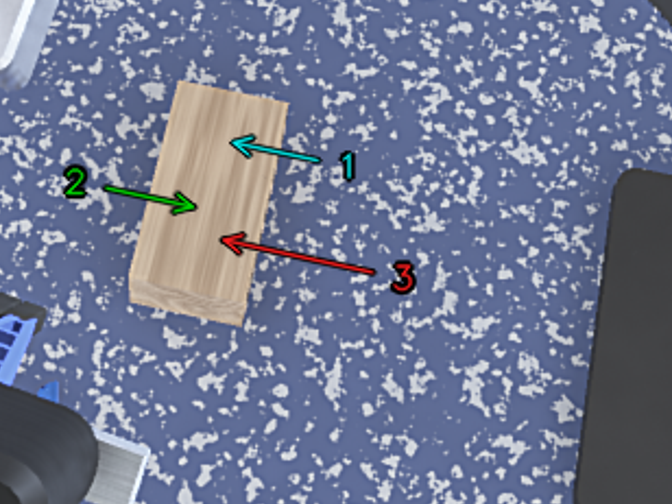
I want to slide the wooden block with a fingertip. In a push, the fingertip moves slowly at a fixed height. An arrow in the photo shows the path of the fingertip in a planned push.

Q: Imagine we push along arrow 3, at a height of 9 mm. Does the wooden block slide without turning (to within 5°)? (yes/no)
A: no
